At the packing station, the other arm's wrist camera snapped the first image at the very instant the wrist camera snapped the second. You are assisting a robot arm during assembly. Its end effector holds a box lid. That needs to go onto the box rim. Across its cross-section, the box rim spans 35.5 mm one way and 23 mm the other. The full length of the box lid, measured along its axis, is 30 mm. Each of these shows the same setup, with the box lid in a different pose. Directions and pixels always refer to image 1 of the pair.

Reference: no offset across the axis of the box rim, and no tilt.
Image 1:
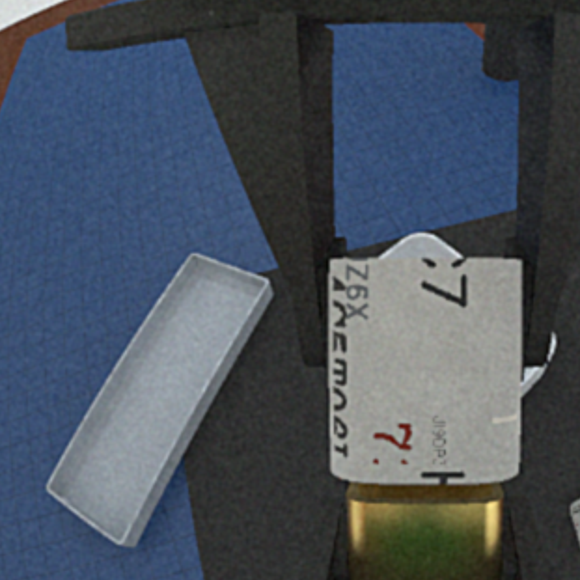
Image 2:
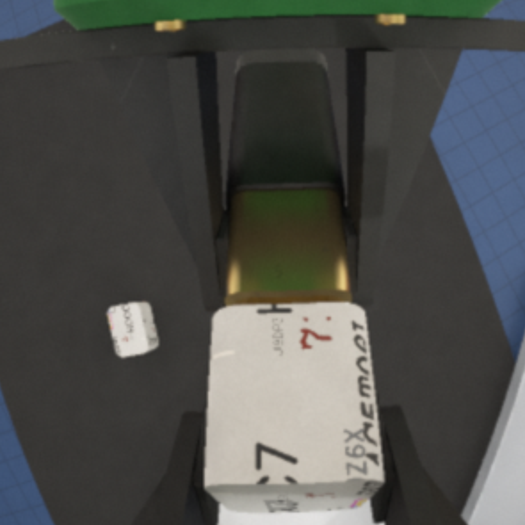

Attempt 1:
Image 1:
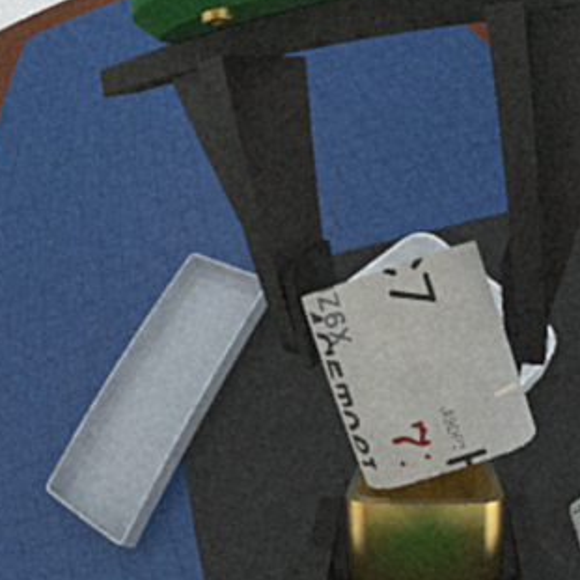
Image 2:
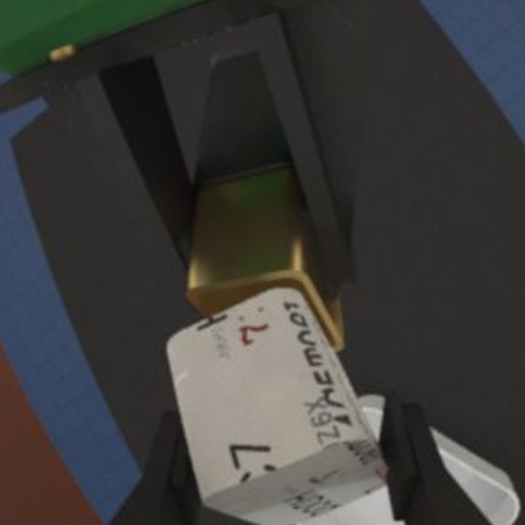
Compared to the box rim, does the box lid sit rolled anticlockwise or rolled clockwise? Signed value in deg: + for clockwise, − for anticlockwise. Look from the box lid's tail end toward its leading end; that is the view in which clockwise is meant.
0
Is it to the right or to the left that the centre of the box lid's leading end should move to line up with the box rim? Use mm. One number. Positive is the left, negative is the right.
3.8
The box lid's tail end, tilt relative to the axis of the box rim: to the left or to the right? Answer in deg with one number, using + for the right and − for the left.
-18
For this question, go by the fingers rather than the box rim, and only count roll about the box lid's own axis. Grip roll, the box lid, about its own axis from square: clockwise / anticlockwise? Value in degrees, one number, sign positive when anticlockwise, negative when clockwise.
18
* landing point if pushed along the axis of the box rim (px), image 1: (446, 457)
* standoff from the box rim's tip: 4.9 mm

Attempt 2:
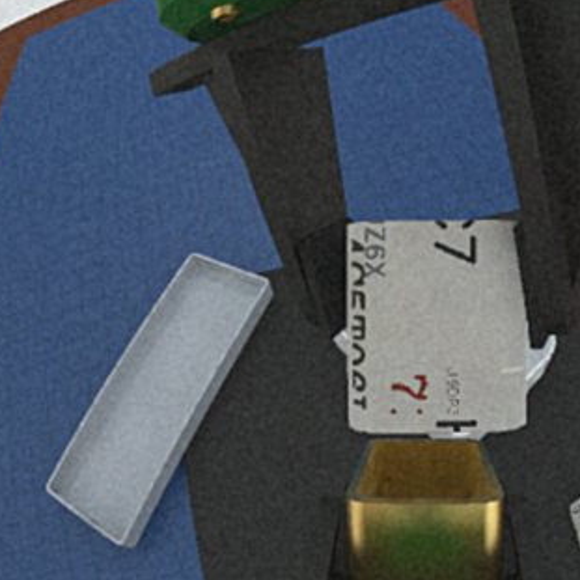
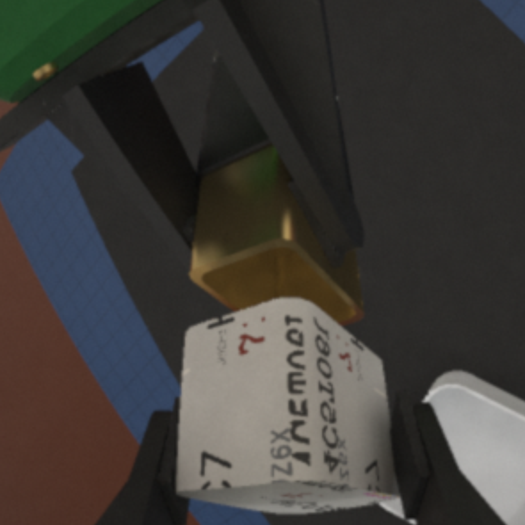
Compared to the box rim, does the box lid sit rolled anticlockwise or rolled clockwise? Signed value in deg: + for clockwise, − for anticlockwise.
-1
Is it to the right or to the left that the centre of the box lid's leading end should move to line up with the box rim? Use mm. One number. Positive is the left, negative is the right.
1.6
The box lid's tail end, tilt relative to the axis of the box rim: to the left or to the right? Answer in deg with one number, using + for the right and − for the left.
-1
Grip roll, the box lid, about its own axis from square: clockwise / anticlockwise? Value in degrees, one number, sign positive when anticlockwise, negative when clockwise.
30
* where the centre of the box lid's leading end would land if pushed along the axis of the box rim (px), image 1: (434, 456)
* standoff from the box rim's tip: 9.4 mm

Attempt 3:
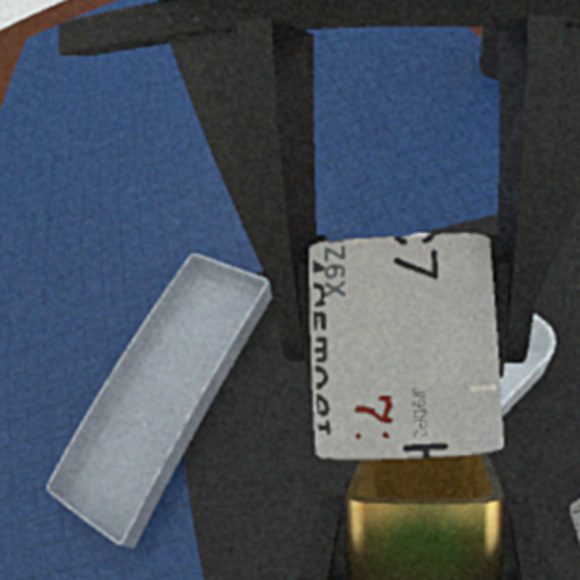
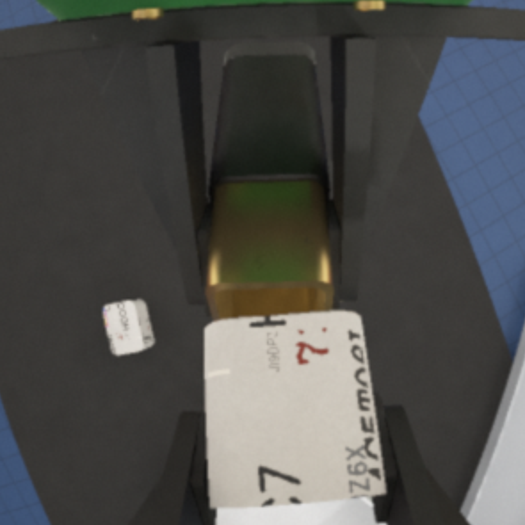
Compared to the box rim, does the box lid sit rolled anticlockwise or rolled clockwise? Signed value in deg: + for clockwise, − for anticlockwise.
0
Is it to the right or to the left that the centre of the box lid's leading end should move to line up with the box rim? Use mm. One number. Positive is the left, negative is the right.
-2.2
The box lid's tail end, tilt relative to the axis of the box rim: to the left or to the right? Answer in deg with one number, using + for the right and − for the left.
-3
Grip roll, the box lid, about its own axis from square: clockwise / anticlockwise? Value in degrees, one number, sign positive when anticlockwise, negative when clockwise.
0
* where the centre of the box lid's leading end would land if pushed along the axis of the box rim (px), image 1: (412, 465)
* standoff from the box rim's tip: 4.7 mm

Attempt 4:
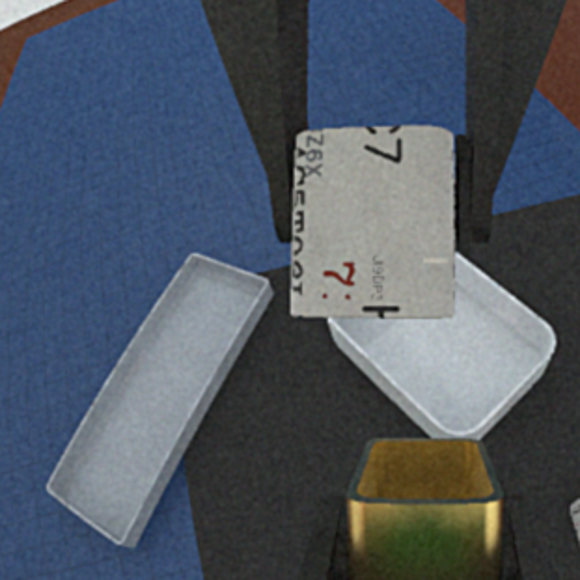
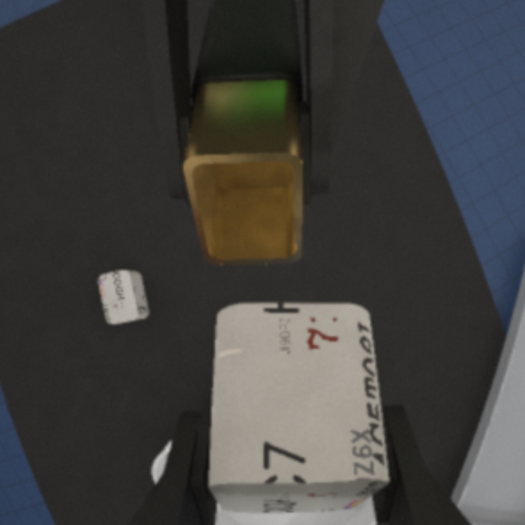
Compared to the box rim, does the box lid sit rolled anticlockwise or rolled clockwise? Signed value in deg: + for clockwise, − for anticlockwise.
4
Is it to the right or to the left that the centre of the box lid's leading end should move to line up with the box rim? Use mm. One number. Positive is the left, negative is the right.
-7.4
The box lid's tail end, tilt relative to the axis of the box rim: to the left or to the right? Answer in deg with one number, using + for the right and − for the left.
0
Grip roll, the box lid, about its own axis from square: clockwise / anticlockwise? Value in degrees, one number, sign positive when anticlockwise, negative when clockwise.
-4
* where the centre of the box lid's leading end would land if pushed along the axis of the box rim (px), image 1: (384, 445)
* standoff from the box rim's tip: 25.8 mm

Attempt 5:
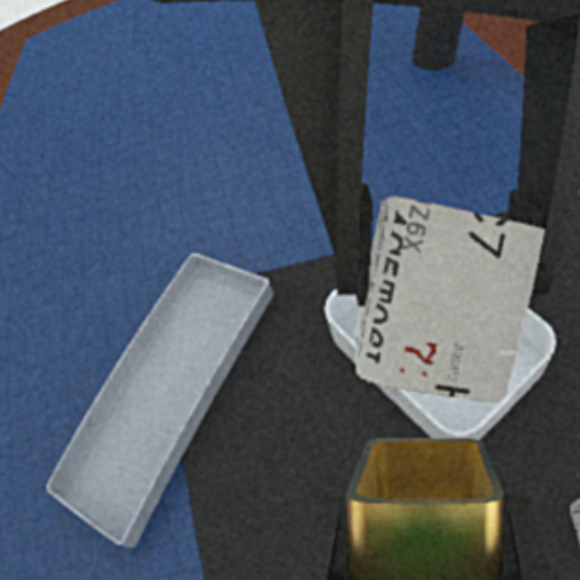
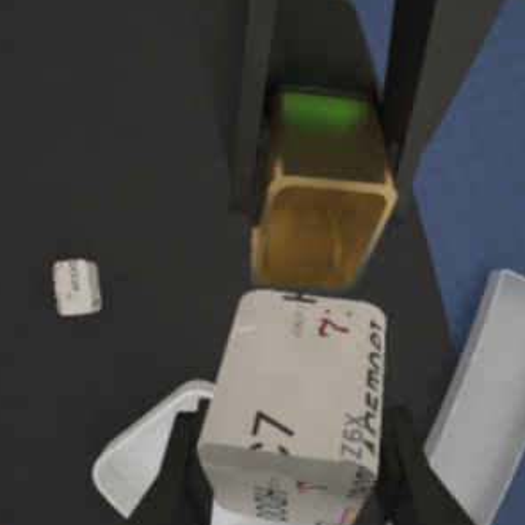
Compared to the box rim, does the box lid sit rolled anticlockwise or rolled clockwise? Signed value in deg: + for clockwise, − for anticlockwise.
-9
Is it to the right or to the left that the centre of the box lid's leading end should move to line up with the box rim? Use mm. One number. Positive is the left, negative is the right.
-0.7
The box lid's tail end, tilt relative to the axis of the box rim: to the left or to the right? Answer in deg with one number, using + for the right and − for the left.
12
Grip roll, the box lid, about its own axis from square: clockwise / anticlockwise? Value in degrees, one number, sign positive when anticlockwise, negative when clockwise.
-2
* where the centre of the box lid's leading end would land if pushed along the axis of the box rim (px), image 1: (421, 438)
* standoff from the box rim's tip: 15.9 mm
